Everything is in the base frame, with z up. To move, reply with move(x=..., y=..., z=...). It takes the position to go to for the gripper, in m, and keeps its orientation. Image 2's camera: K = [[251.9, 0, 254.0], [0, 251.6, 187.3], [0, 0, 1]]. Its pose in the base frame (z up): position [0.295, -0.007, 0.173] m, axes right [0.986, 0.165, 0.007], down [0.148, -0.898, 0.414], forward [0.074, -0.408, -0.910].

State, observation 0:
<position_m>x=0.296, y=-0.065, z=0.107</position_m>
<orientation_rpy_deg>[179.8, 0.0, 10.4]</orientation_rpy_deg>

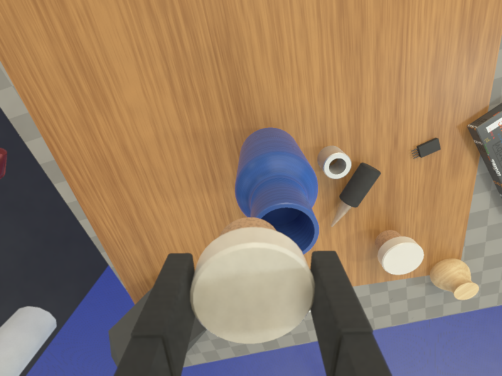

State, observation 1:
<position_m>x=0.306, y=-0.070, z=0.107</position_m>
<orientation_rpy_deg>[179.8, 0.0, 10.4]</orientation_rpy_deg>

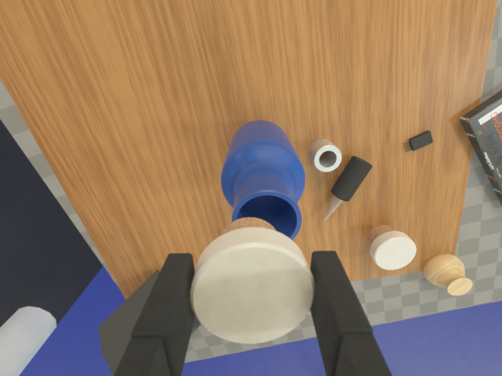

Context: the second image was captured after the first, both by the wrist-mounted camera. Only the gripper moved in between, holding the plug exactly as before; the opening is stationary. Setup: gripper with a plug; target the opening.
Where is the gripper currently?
x=0.306, y=-0.070, z=0.107
